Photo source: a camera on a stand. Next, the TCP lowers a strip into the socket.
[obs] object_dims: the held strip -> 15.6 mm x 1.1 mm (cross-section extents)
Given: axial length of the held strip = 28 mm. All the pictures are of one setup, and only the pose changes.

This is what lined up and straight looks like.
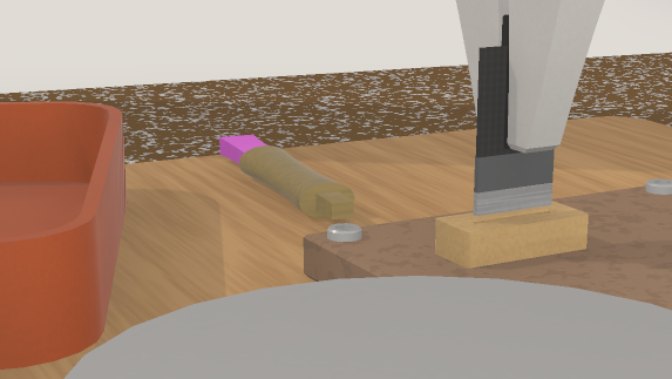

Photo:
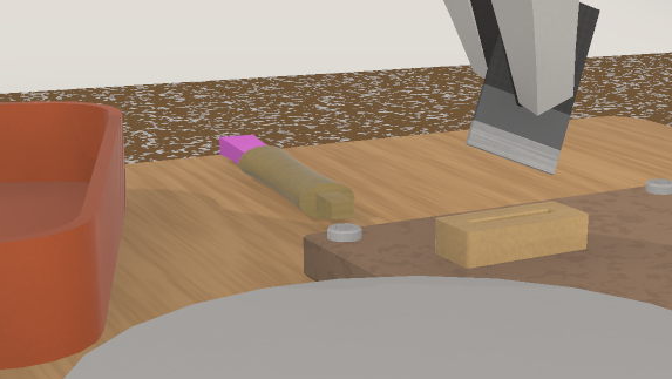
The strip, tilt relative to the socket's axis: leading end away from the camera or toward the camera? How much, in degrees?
24° toward

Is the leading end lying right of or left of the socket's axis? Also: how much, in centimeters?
0.08 cm left

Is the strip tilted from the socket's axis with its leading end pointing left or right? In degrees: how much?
13° left

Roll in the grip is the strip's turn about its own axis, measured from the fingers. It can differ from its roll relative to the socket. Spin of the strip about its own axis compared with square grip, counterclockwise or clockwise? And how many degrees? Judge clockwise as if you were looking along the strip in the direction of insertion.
22° clockwise
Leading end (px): (509, 159)
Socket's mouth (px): (512, 216)
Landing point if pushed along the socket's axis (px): (506, 235)

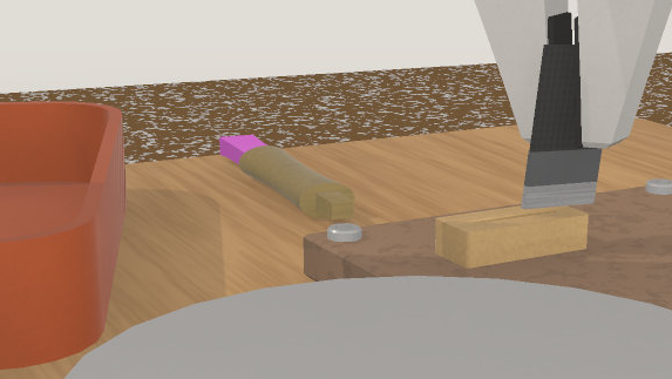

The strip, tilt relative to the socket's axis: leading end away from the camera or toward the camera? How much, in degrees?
0°

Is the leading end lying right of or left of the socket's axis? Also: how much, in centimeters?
0.77 cm right

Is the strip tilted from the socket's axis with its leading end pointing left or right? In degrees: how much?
5° left

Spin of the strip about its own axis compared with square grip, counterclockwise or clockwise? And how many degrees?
23° clockwise
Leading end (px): (557, 205)
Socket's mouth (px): (512, 216)
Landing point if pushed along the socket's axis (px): (557, 209)

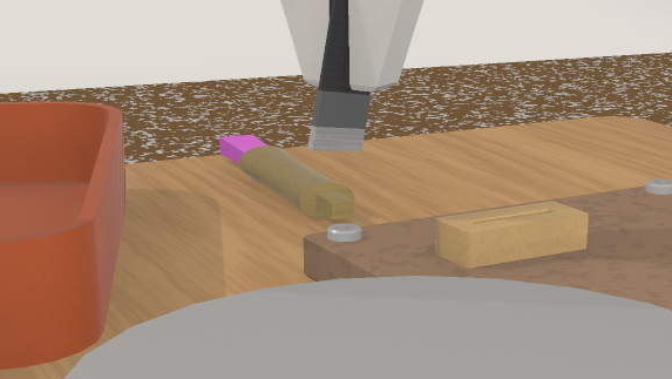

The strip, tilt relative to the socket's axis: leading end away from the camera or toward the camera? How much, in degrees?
7° toward

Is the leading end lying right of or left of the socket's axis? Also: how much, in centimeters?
3.09 cm left

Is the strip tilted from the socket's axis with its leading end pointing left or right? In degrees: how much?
9° left

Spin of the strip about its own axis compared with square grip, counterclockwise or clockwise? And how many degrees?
0°
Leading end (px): (335, 150)
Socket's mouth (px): (512, 216)
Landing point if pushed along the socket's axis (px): (335, 207)

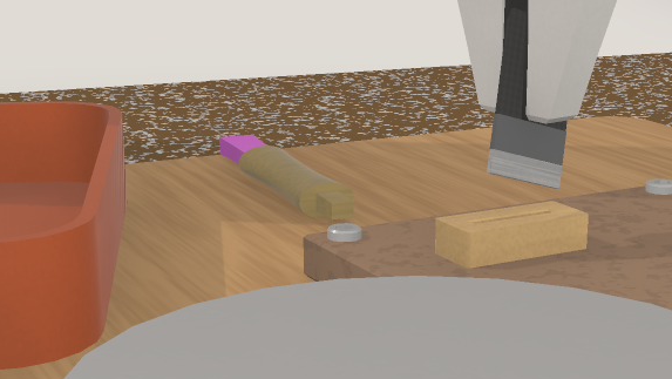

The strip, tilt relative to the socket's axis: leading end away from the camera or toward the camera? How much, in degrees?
21° toward

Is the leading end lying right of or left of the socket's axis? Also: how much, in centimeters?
0.16 cm right

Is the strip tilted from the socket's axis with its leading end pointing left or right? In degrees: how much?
5° left

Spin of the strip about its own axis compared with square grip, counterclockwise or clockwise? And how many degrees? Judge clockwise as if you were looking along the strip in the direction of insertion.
6° clockwise
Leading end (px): (523, 180)
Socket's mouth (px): (512, 216)
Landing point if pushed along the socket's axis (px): (522, 216)

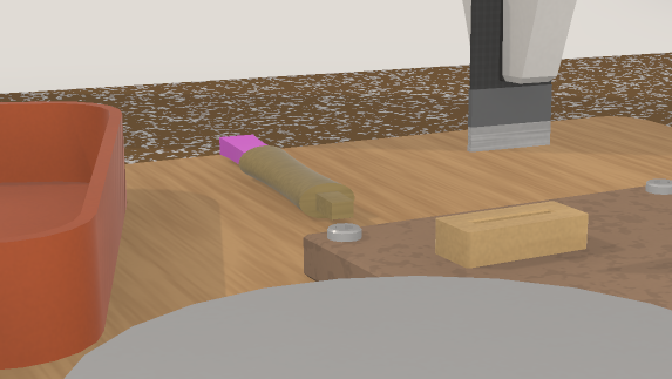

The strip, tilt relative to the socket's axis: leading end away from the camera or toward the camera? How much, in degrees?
3° toward

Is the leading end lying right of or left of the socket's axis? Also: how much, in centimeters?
0.10 cm left

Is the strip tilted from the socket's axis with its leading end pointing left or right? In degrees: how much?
1° right

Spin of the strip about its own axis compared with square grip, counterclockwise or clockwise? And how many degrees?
0°
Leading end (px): (509, 147)
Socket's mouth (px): (512, 216)
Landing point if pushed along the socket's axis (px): (506, 225)

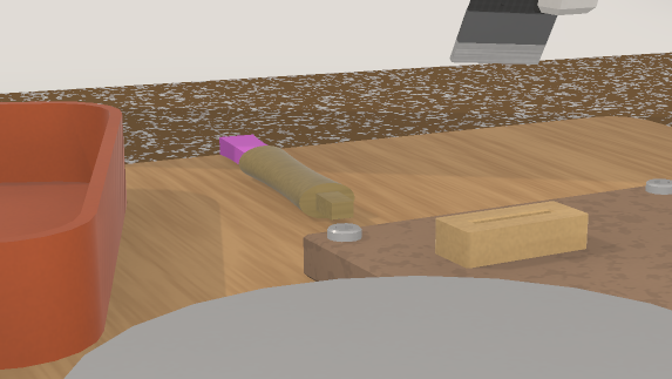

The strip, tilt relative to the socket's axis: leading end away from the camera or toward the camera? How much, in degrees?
27° away

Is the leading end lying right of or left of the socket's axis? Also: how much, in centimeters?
0.41 cm left

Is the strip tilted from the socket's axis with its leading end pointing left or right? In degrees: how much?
16° left
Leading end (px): (494, 61)
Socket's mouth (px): (512, 216)
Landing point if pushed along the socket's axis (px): (488, 219)

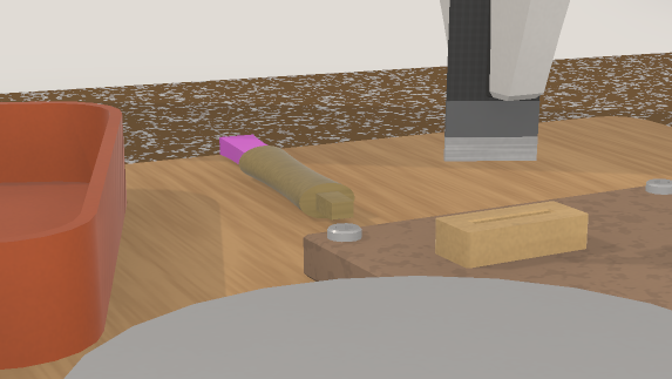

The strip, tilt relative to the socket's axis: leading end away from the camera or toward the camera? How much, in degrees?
1° toward

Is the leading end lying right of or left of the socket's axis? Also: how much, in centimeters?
0.42 cm left

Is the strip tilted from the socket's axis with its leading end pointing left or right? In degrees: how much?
1° left

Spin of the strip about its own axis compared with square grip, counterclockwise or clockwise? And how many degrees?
22° clockwise
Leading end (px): (490, 160)
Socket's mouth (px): (512, 216)
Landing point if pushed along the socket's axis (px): (488, 220)
